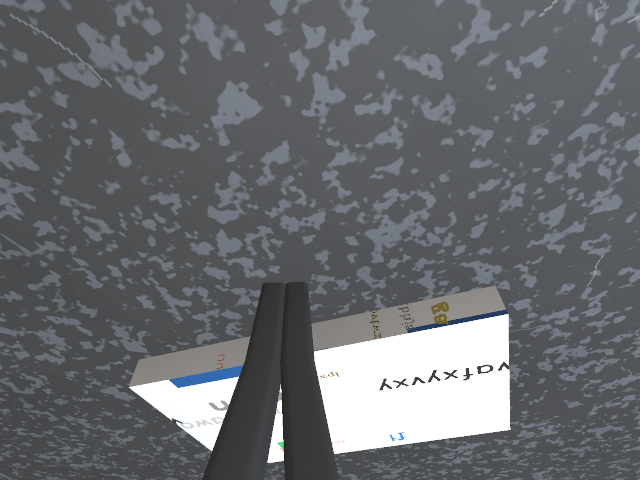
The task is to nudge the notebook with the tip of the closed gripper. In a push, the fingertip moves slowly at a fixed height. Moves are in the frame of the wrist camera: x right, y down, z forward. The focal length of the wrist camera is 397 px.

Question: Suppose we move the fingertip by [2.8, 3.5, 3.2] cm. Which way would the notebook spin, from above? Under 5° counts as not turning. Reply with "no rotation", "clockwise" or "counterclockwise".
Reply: clockwise
